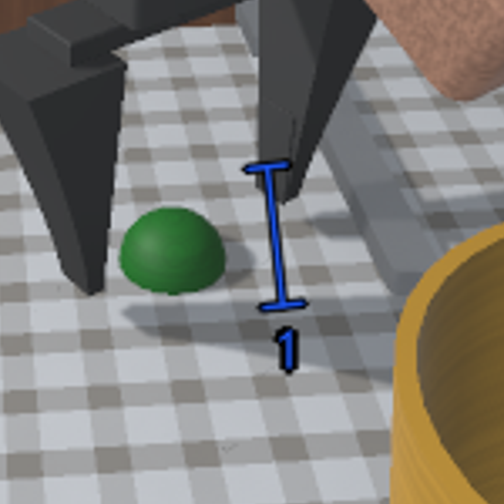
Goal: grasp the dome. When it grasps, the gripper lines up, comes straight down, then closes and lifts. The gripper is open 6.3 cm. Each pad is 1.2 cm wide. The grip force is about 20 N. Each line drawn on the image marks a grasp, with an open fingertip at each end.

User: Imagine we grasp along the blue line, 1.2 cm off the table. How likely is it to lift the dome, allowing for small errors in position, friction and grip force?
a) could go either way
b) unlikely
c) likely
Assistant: b
